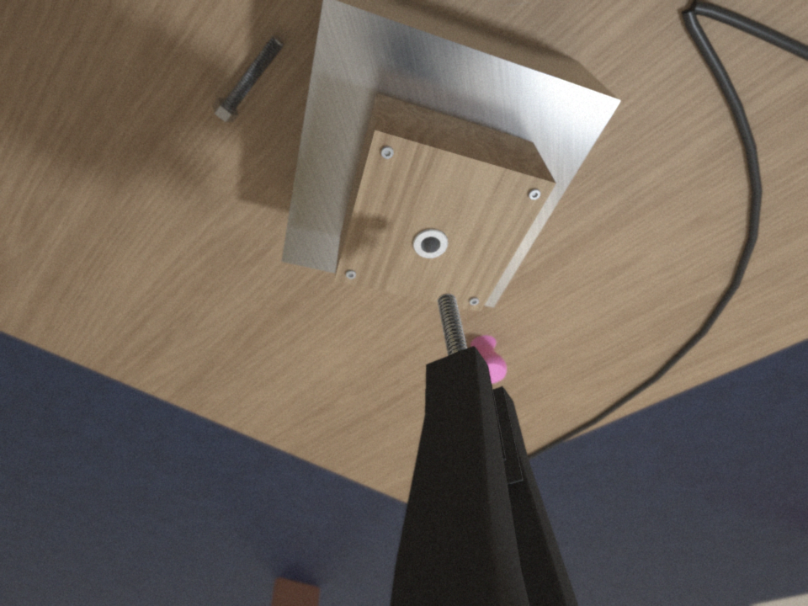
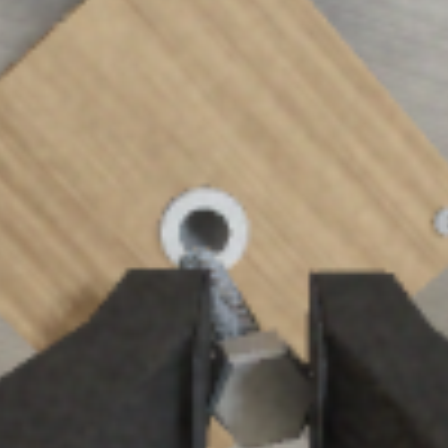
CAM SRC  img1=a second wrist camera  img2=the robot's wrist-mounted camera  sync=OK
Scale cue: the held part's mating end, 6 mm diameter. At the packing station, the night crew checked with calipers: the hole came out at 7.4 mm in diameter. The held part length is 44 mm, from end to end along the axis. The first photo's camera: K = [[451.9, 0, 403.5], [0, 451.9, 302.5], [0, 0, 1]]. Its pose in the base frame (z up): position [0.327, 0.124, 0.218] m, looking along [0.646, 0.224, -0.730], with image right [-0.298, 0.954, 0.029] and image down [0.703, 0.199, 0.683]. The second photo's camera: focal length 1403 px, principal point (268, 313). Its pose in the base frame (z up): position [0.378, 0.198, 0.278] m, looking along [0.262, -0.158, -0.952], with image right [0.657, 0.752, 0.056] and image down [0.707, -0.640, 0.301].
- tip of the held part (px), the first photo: (446, 299)
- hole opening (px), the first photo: (430, 244)
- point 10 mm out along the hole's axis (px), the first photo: (432, 261)
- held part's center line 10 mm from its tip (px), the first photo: (451, 324)
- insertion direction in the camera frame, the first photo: [-0.03, -0.68, 0.73]
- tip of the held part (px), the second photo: (198, 271)
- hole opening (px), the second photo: (204, 233)
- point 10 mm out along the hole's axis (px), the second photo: (205, 251)
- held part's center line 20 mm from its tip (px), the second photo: (224, 321)
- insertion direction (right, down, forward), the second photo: [-0.06, -0.30, 0.95]
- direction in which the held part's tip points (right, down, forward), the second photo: [-0.19, -0.30, 0.94]
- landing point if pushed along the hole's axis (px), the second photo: (196, 209)
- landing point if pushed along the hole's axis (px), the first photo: (437, 238)
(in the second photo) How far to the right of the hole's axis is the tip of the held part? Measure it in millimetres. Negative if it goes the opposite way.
-1
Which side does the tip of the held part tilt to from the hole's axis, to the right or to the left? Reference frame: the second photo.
left
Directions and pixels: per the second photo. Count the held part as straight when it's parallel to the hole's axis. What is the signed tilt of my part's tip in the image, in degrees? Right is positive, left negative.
-7°
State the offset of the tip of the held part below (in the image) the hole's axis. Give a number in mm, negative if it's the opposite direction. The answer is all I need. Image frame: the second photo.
-4
